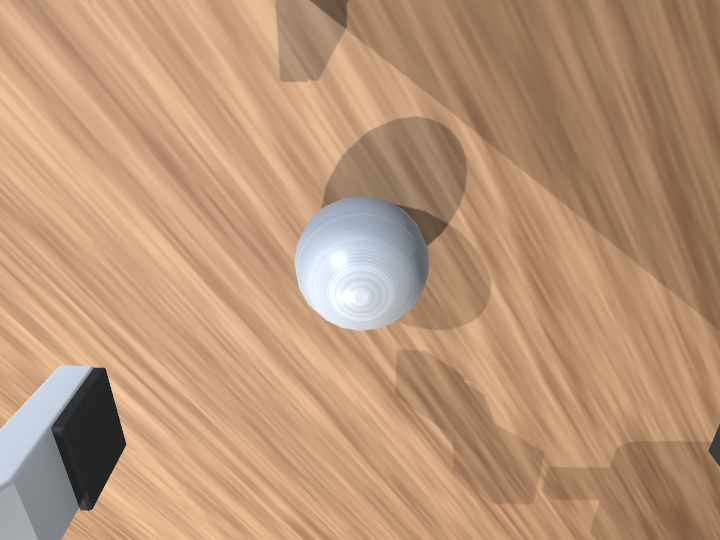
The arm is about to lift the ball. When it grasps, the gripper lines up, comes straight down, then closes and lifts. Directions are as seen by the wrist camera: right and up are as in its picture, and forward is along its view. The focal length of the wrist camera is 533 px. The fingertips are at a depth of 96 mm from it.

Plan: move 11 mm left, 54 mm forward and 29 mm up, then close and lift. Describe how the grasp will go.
It's held firmly, and lifts cleanly.

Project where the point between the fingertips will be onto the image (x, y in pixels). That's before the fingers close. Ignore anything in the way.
[358, 255]

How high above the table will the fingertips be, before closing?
12 mm

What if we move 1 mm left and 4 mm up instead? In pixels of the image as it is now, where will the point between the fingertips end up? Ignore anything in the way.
[410, 385]

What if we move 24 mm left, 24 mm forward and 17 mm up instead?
[301, 306]

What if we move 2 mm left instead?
[410, 409]

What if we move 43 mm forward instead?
[400, 366]

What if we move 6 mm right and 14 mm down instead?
[451, 484]

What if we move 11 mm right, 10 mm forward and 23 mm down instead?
[467, 513]

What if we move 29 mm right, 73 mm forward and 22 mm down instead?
[485, 419]

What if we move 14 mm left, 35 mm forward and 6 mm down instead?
[347, 397]
